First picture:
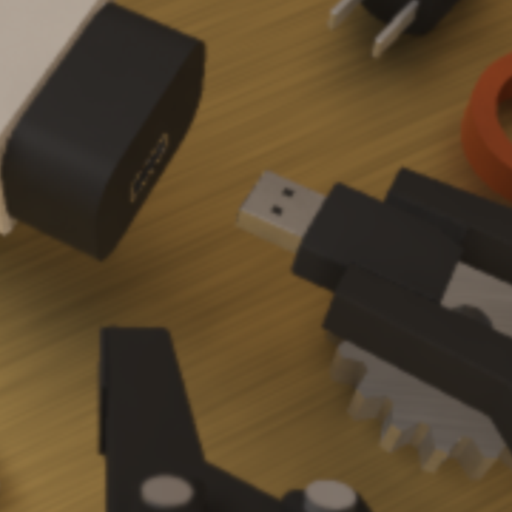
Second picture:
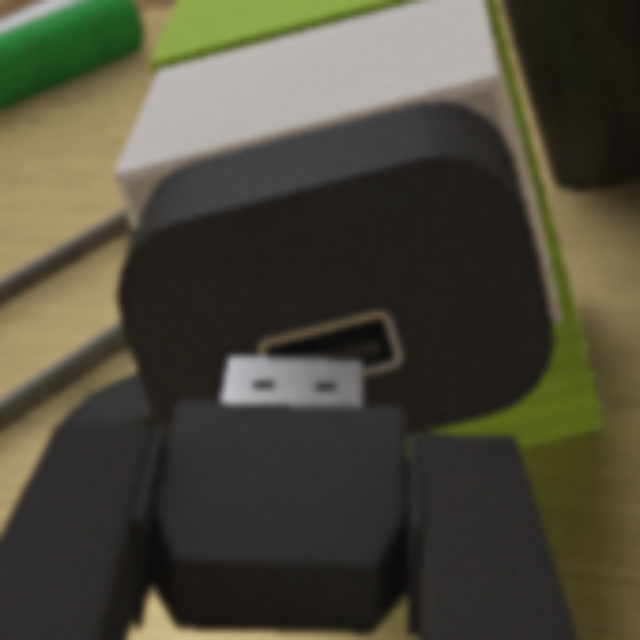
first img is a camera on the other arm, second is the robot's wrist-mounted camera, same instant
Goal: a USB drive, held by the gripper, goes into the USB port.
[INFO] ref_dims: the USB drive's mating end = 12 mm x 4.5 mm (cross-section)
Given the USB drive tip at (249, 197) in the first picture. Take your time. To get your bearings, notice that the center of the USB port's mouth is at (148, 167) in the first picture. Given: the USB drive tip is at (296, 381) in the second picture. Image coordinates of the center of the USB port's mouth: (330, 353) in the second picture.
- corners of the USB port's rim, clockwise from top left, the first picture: (164, 134), (164, 149), (131, 201), (131, 186)
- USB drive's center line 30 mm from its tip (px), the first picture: (410, 269)
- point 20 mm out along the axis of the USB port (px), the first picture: (246, 213)
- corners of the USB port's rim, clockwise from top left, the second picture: (262, 346), (384, 315), (398, 361), (276, 391)
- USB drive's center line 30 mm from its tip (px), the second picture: (280, 551)
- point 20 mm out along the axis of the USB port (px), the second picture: (323, 444)
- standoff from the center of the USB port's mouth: 20 mm
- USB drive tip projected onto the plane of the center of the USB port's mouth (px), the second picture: (306, 294)
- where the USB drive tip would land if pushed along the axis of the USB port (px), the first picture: (147, 149)

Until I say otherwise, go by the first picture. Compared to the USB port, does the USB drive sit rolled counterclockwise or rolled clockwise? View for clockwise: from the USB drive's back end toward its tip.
clockwise

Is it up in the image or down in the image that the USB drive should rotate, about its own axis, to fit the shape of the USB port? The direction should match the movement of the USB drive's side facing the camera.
down

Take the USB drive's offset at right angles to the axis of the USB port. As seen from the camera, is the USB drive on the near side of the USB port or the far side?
near

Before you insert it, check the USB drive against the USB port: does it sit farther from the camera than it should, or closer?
Closer

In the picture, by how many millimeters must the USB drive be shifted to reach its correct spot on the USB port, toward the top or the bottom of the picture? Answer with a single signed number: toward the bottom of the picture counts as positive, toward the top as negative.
+3 mm

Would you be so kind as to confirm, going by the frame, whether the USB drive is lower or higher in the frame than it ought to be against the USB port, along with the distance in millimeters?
Higher, 3 mm
